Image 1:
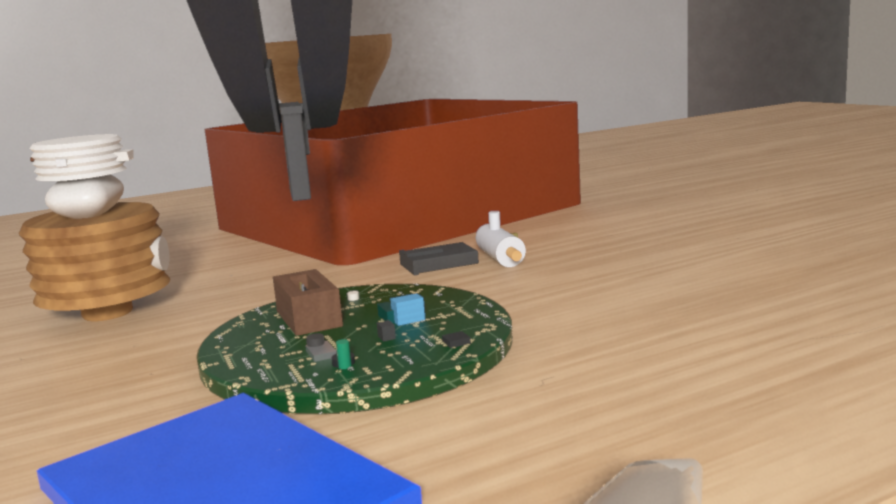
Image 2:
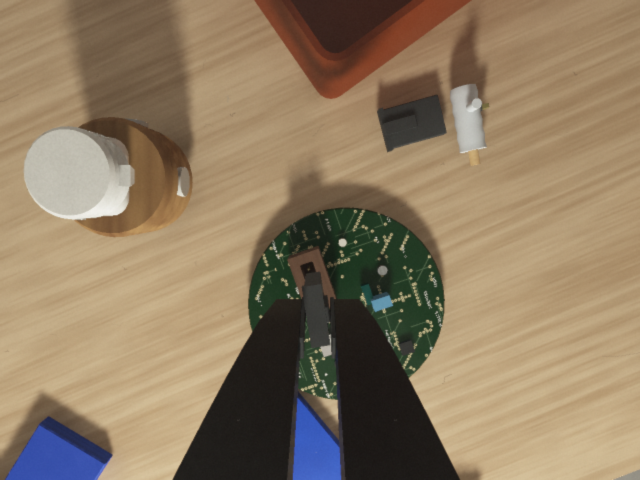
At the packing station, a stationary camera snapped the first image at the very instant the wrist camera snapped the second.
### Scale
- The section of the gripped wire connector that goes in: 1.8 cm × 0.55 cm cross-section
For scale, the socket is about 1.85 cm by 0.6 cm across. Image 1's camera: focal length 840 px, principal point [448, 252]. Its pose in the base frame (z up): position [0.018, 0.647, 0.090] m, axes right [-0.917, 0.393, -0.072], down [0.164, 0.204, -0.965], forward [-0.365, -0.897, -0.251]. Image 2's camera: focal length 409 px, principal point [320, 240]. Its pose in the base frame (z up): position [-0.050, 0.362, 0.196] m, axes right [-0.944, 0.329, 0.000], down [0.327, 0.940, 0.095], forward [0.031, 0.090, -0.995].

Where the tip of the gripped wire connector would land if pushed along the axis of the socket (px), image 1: [310, 281]
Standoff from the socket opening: 27 mm
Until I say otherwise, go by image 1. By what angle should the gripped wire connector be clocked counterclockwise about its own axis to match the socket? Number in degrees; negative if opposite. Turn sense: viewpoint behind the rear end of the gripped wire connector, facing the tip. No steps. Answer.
+10
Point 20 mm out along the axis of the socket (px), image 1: [296, 220]
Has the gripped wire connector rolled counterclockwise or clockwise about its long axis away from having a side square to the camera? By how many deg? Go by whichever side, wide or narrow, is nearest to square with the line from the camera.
2 degrees counterclockwise
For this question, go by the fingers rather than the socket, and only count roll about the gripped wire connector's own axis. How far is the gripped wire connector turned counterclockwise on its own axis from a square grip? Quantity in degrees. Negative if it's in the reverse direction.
+9
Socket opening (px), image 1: [304, 282]
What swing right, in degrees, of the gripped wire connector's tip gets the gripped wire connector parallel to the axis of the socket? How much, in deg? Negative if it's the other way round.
0
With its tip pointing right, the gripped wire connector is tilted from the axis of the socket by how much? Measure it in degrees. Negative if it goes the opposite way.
0
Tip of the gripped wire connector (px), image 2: [316, 295]
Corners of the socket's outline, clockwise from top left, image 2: [299, 265], [312, 261], [326, 299], [313, 304]
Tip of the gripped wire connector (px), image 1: [300, 195]
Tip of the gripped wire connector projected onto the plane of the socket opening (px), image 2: [317, 281]
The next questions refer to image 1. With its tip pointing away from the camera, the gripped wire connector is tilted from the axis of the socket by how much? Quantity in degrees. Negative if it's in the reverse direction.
0
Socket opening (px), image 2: [312, 282]
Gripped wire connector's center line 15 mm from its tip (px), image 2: [316, 306]
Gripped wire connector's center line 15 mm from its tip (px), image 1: [294, 146]
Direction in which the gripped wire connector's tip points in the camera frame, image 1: [0.07, 0.97, 0.25]
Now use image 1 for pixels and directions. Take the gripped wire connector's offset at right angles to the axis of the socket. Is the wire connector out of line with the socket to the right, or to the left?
right
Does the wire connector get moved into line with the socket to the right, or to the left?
left
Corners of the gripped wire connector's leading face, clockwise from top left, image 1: [290, 191], [307, 189], [311, 199], [292, 201]
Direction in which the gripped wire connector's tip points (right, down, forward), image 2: [0.00, -0.10, 1.00]
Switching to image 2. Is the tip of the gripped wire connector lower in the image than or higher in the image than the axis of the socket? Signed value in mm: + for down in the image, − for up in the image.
-1
